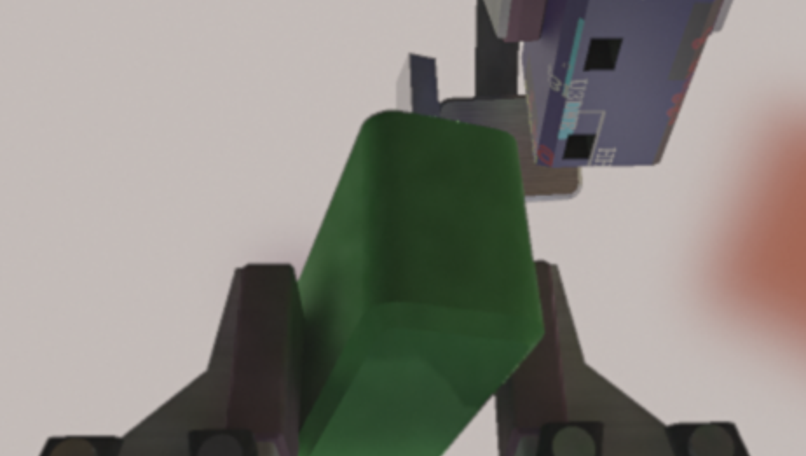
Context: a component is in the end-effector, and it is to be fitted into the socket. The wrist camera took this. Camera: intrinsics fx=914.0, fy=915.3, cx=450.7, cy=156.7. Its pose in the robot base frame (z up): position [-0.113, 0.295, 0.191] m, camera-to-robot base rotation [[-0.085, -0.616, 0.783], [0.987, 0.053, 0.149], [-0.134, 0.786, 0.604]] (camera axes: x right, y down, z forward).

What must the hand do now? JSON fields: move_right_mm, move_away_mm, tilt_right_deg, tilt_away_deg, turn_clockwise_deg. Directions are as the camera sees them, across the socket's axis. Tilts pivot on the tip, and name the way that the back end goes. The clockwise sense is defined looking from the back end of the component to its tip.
{"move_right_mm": 30.1, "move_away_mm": 4.3, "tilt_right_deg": -1, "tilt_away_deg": 3, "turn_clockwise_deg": -17}
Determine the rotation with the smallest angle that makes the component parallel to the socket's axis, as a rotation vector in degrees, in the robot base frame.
[0, 3, 0]
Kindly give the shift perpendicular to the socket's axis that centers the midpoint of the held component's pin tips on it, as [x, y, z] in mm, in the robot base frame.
[-0.9, 30.2, -3.2]
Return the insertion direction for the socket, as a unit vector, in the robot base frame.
[0.96, 0.00, -0.26]
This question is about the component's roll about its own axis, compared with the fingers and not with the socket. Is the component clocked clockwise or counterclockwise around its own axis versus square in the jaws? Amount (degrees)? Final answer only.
17.0 deg clockwise
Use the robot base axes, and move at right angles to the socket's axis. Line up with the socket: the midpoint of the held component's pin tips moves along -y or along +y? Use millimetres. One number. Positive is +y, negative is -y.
30.2
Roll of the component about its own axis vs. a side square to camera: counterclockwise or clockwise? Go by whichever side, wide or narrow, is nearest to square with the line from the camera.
Clockwise
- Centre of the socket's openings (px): (590, 103)
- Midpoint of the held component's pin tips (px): (393, 118)
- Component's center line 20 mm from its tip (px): (396, 227)
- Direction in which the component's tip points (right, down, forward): [-0.06, -0.77, 0.64]
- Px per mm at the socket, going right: 6.5
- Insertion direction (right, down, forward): [-0.05, -0.80, 0.60]
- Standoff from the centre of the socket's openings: 2.6 mm
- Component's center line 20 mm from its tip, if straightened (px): (394, 231)
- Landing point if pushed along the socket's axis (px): (393, 105)
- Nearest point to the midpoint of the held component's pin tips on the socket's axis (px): (592, 116)
